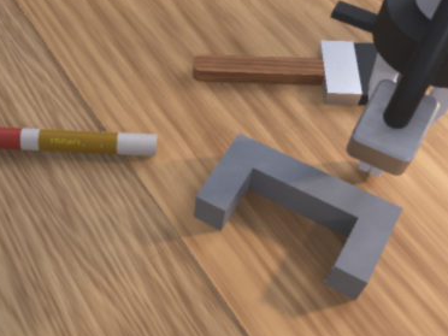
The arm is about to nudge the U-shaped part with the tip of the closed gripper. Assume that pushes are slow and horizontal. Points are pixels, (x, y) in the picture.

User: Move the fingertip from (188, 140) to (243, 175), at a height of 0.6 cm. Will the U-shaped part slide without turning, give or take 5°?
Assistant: Yes
